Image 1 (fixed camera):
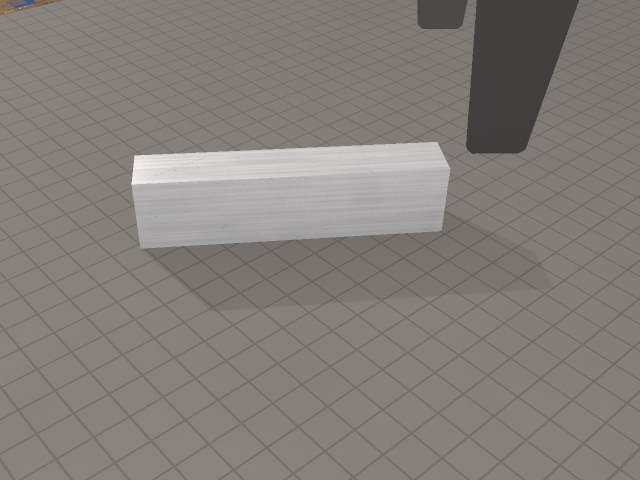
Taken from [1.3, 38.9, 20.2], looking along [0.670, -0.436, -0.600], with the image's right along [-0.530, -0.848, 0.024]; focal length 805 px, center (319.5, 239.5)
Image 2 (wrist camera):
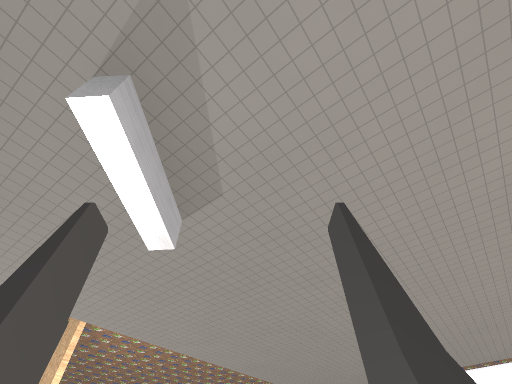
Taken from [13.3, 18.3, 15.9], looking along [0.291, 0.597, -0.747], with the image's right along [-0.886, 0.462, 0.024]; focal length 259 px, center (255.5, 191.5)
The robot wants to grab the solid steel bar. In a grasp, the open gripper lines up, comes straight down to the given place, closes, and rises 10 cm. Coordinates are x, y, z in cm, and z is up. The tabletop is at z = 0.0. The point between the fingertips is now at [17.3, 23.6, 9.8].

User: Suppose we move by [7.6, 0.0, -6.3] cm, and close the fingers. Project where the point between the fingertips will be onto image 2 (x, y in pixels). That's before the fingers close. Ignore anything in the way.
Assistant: [121, 181]

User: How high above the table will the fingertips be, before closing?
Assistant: 3.5 cm

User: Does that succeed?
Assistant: No

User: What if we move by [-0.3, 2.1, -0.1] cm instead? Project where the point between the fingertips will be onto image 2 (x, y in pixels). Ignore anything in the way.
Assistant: [254, 243]

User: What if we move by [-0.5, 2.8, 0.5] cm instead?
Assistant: [267, 264]

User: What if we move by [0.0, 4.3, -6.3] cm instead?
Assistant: [264, 183]

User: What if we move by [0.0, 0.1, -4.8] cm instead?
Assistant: [227, 144]
